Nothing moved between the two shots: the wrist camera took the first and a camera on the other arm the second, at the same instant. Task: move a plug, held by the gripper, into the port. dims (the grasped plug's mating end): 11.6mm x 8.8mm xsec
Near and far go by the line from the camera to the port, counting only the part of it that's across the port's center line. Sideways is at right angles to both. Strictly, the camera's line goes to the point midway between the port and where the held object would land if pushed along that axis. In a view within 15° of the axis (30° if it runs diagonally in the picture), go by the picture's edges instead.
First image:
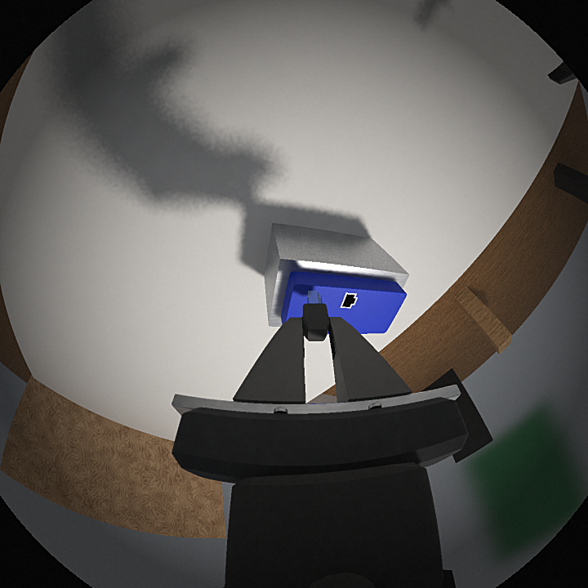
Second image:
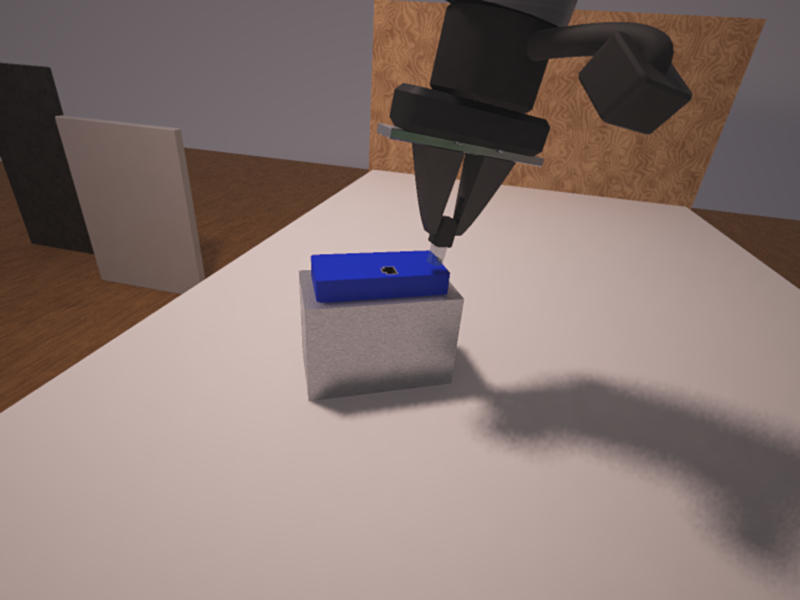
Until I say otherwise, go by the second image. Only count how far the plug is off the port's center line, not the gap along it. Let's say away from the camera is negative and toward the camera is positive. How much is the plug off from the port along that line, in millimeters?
-4.5 mm
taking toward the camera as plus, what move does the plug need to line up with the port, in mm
+4.5 mm
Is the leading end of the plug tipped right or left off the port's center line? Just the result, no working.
Left
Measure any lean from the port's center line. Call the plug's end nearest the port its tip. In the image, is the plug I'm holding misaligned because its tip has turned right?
No
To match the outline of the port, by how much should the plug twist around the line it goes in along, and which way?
Clockwise, 11°.
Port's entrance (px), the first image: [348, 300]
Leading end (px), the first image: [312, 297]
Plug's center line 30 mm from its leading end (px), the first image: [316, 329]
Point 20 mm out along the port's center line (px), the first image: [357, 318]
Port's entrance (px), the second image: [390, 270]
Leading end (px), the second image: [434, 262]
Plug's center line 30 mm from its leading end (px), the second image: [445, 224]
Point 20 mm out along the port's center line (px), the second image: [391, 245]
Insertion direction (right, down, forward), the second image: [-0.07, 0.88, 0.47]
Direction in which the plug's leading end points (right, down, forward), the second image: [-0.22, 0.88, 0.42]
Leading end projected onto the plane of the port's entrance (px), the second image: [433, 271]
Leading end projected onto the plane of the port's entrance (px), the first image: [310, 291]
